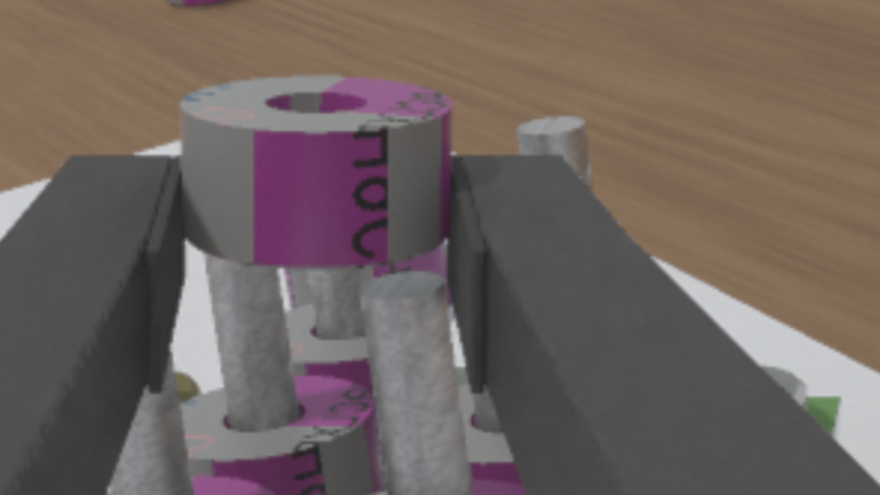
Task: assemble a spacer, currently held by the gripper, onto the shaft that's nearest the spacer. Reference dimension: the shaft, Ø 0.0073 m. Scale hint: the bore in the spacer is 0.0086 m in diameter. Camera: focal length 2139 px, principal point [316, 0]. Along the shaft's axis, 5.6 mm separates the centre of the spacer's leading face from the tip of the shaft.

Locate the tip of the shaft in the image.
[401, 285]

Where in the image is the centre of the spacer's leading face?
[316, 233]

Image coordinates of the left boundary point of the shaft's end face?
[359, 291]

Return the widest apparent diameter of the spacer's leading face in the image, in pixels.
268

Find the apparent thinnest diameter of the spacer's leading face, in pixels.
71

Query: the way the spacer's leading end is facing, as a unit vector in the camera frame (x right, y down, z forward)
[0.00, 0.99, 0.16]

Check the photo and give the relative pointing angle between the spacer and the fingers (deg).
90

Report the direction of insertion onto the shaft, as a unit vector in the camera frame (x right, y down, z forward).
[0.14, 0.98, 0.17]

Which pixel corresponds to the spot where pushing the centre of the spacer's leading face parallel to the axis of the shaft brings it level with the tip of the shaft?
[325, 296]

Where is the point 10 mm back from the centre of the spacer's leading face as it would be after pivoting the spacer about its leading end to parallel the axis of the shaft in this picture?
[299, 117]

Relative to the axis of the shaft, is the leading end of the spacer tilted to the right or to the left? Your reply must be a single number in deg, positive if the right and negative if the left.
-8

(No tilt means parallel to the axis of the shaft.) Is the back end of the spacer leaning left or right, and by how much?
Right, 8°

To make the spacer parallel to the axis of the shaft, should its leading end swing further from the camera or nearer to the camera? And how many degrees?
0 degrees

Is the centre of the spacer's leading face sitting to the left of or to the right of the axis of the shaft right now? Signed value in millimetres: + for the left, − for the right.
+6.5
